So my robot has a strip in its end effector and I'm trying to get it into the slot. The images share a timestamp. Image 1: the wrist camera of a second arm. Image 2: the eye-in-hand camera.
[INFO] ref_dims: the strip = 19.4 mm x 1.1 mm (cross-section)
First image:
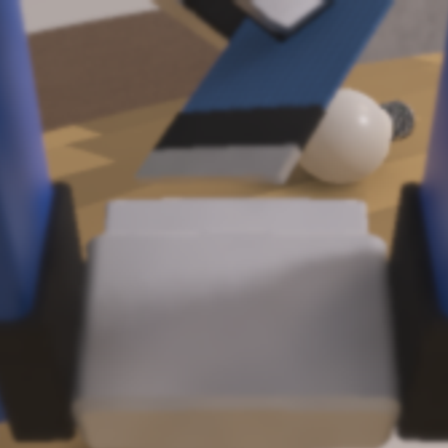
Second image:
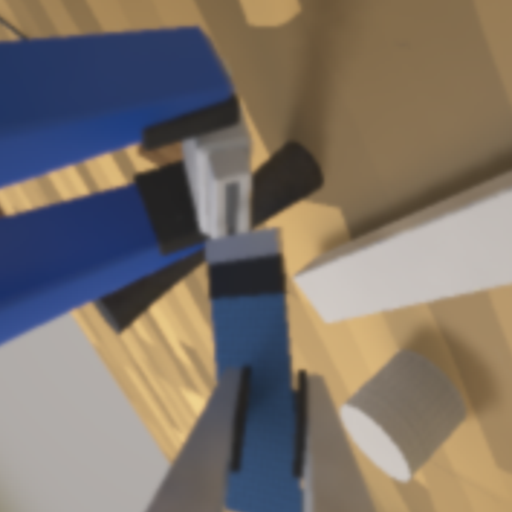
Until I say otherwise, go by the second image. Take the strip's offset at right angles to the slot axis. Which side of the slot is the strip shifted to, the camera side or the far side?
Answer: The camera side, 3.1 mm.
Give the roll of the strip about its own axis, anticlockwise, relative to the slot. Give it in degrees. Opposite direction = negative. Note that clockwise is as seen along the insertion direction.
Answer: -31
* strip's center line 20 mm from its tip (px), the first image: x=288, y=50
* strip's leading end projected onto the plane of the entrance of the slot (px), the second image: x=233, y=207
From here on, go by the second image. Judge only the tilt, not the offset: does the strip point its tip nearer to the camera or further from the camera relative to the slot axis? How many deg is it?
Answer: nearer, 25°
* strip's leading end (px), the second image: x=240, y=233
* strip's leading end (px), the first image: x=204, y=179
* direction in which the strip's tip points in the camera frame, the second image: [-0.09, -0.99, 0.13]
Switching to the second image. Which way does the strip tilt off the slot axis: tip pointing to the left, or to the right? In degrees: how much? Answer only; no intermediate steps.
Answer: right, 11°
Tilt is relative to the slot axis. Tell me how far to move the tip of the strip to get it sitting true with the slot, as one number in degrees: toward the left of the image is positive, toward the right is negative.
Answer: 11°
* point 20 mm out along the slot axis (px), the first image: x=236, y=82
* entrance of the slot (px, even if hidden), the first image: x=236, y=216
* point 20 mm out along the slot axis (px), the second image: x=262, y=326
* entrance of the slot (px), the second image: x=233, y=217
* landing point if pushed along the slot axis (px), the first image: x=203, y=216
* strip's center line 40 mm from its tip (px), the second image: x=261, y=494
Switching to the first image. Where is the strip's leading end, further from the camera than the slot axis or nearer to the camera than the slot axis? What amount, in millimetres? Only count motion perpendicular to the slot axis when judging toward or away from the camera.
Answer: further, 0.2 mm
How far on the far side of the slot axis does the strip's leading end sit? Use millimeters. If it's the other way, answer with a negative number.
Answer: 0.2
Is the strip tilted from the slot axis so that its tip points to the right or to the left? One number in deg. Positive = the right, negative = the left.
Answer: -26
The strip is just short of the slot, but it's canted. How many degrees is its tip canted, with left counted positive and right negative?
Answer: +26°
